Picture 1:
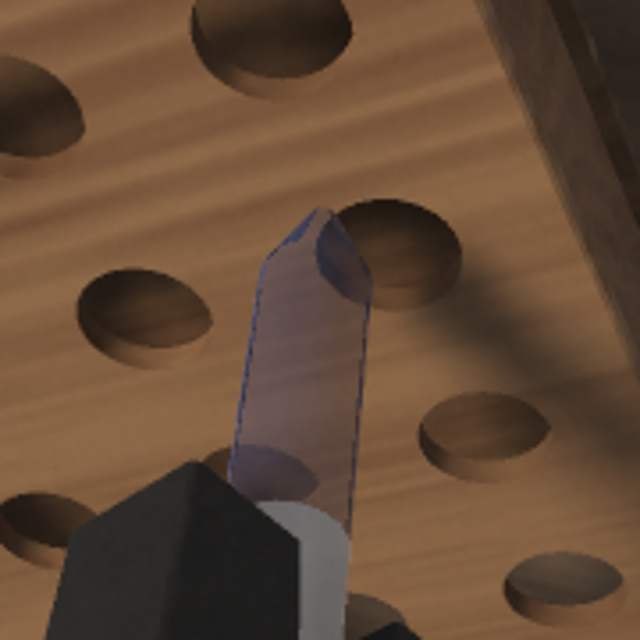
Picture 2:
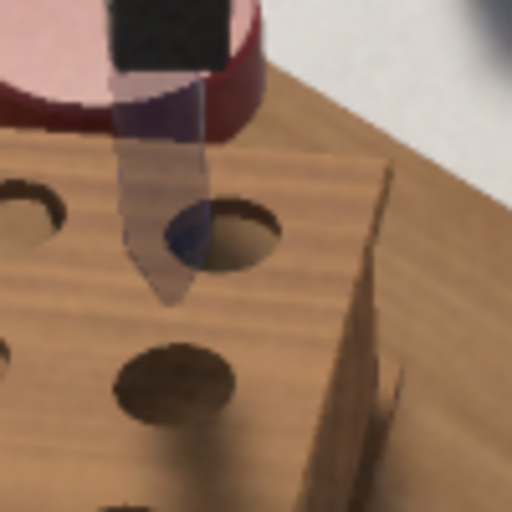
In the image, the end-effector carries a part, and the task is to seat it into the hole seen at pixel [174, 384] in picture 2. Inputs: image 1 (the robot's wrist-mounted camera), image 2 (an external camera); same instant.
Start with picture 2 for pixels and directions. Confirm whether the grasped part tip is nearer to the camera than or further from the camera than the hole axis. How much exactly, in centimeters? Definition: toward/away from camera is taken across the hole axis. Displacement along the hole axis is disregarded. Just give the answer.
Further, 0.86 cm

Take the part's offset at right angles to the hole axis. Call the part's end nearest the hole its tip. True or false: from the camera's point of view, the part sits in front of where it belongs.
False
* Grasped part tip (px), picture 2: (171, 299)
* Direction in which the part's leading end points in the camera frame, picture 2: [0.02, 0.75, 0.66]
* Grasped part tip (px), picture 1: (323, 217)

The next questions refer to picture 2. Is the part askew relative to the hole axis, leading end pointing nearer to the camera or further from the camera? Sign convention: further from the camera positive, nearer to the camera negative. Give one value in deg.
+1
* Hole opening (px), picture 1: (388, 256)
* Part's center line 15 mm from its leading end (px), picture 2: (163, 186)
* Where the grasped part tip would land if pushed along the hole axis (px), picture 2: (174, 327)
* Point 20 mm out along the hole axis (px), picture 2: (158, 233)
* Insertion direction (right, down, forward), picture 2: [0.05, 0.75, 0.66]
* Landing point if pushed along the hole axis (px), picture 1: (327, 187)
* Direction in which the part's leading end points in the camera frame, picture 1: [0.09, -0.71, 0.70]
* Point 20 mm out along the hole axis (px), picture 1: (368, 431)

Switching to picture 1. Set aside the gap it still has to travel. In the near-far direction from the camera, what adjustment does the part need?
Move it farther from the camera.

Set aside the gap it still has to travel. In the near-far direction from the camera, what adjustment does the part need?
Move it farther from the camera.
